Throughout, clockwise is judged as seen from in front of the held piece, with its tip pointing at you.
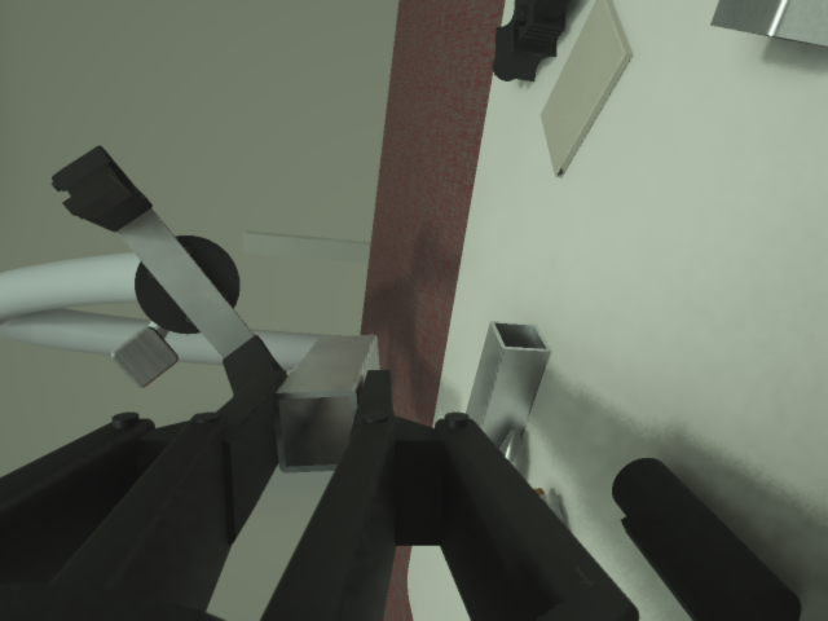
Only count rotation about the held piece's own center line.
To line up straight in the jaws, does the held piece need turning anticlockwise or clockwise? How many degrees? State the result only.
anticlockwise, 4 degrees
